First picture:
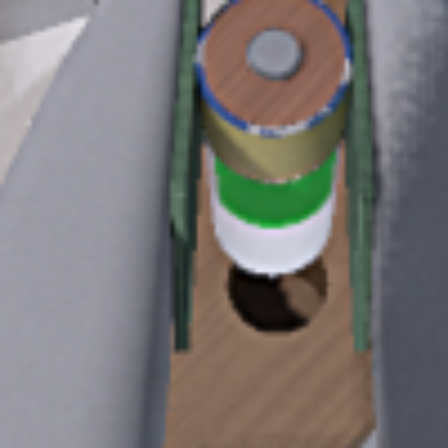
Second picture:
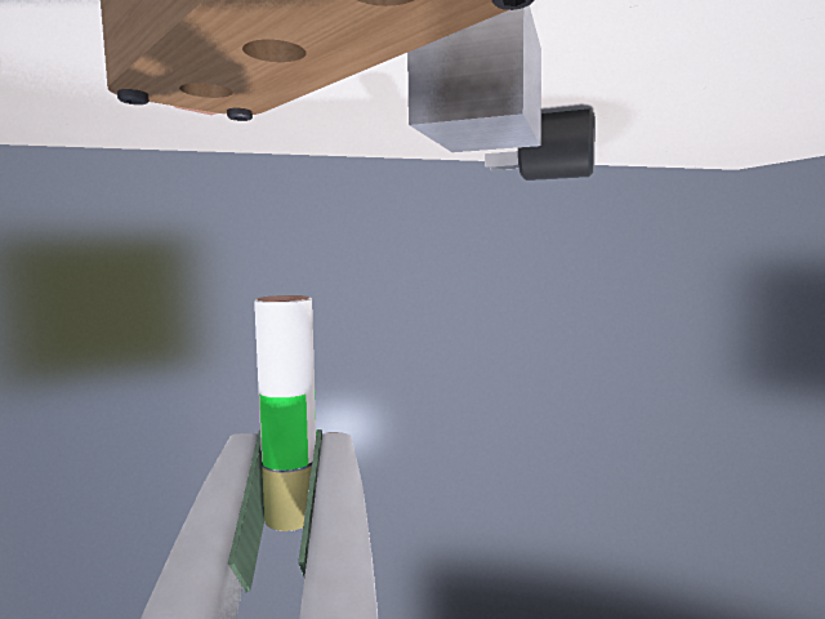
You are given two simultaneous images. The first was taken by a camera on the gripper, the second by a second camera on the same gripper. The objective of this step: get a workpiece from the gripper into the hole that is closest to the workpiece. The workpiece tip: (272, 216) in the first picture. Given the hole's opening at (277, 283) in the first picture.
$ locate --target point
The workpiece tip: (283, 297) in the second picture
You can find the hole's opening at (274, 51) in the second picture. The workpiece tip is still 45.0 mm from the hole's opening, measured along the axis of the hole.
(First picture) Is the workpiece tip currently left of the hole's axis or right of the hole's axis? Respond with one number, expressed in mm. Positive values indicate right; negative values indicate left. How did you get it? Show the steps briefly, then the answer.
Tip at (272, 216), hole at (277, 283)
Gap along the axis ≈ 45.0 mm
Pushed straight in, it lands at (276, 309)
Its miss has a component of 1.1 px left
Scale that way ≈ 8.96 px/mm
Offset = 1.1 / 8.96 = 0.1 mm
=> -0.1
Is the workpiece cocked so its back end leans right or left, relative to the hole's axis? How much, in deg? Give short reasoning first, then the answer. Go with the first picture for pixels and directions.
Tip at (272, 216)
30 mm back along its center line: (273, 119)
If it were straight, that would be at (269, 122)
The difference has a component of 4.1 px right
At about 13.61 px/mm, that's 4.1 / 13.61 = 0.3 mm
Its back end leans asin(0.3 / 30) = 1° that way, so its tip points left
=> Right, 1 deg
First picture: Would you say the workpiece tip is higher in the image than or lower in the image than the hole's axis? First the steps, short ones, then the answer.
Tip at (272, 216), hole at (277, 283)
Gap along the axis ≈ 45.0 mm
Pushed straight in, it lands at (276, 309)
Its miss has a component of 26.0 px down in the image
Scale that way ≈ 8.99 px/mm
Offset = 26.0 / 8.99 = 2.9 mm
=> Lower
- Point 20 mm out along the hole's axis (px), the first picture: (276, 245)
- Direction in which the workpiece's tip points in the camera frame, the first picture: [-0.05, 0.39, 0.92]
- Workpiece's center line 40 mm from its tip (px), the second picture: (291, 499)
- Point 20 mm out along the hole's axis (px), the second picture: (280, 163)
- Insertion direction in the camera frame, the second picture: [-0.02, -0.99, -0.12]
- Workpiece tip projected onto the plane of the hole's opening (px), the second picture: (271, 45)
